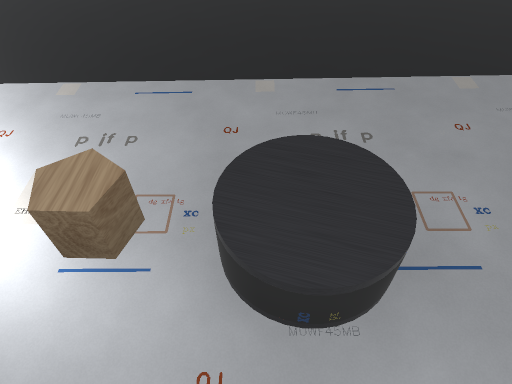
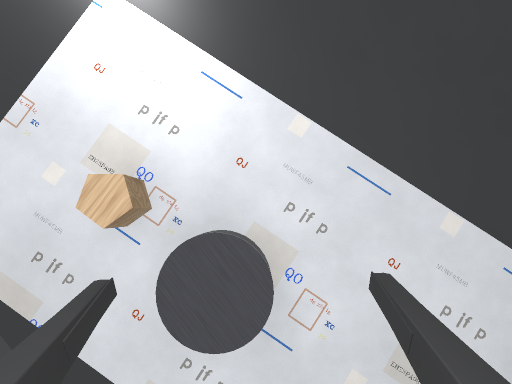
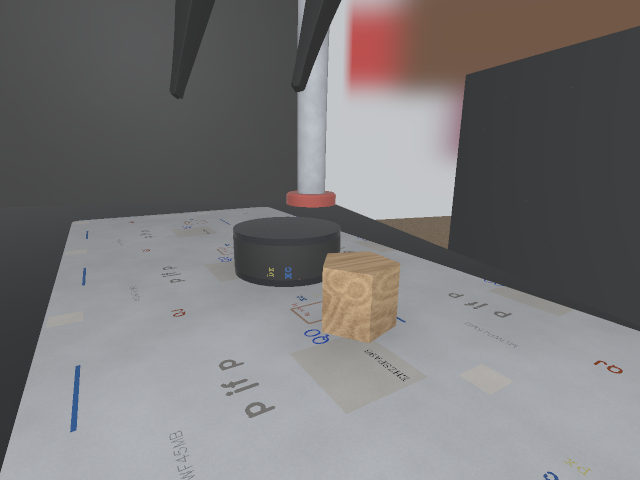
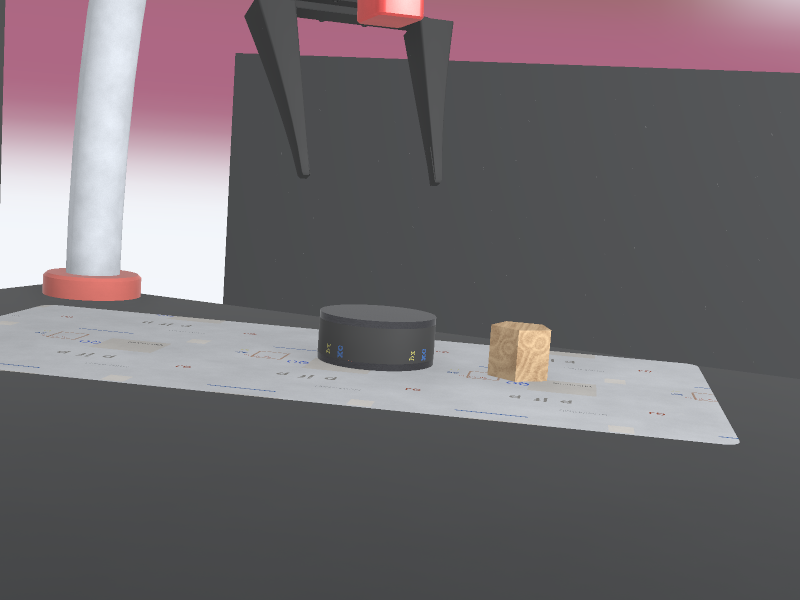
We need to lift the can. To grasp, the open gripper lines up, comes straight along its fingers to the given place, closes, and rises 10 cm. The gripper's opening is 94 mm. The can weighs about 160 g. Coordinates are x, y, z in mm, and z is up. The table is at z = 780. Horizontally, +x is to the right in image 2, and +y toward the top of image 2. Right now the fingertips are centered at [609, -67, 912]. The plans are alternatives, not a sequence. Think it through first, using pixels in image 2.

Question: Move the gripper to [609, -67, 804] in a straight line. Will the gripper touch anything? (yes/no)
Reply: Path of the gripper's tip: [242, 283] to [250, 247]
Height above the table: 132 mm to 24 mm
After 96 mm, a finger hits the can at [184, 255].
Answer: yes

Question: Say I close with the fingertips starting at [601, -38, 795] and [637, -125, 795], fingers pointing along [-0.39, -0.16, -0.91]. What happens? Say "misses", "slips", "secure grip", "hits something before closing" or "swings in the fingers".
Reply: Open fingertips: [240, 209] and [286, 320]
Their height above the table: 15 mm
Way in: clear.
The fingers overlap it by 17 mm from their tips.
They meet a corner or a slope.
That's too steep for friction to hold.
Answer: slips

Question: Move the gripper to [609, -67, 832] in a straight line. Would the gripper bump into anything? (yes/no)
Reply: Path of the gripper's tip: [242, 283] to [249, 252]
Height above the table: 132 mm to 52 mm
Nothing is in the way.
Answer: no
